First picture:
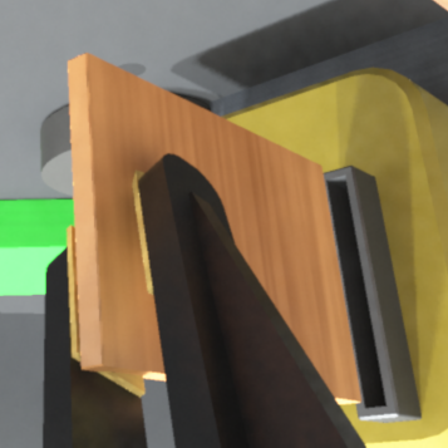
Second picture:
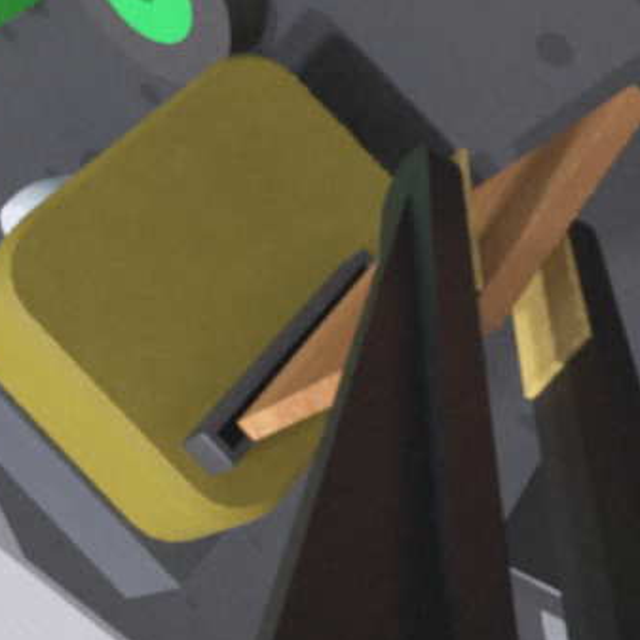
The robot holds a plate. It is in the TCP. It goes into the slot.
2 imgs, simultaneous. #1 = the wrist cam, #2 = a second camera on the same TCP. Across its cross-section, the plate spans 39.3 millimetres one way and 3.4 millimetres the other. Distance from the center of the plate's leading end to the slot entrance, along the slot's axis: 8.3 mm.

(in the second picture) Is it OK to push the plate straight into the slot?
Yes. It's lined up and straight, so slide it straight in.

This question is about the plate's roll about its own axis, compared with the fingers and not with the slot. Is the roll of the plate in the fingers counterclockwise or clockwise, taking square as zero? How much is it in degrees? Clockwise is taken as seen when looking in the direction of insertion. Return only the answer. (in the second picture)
Clockwise, 25°
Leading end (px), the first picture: (331, 279)
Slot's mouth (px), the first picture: (354, 286)
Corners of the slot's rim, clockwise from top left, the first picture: (326, 180), (345, 175), (386, 406), (364, 408)
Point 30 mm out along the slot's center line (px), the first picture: (262, 257)
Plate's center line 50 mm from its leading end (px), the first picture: (150, 221)
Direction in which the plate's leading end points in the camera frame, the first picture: [0.69, 0.30, 0.66]
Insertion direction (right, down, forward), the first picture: [0.69, 0.30, 0.66]
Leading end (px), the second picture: (326, 335)
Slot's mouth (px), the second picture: (304, 348)
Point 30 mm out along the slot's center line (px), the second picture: (392, 296)
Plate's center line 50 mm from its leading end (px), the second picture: (506, 231)
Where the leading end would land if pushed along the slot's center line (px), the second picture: (304, 348)
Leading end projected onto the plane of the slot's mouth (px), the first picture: (354, 286)

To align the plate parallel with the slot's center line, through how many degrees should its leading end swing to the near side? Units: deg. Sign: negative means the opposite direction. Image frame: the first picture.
0
